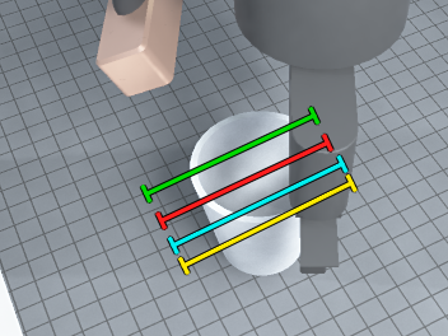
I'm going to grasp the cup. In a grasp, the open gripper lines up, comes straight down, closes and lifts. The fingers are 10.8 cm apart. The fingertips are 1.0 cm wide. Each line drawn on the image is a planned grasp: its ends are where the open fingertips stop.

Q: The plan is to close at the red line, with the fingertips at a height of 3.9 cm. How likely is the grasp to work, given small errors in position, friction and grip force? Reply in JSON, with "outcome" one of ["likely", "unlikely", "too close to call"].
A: {"outcome": "likely"}
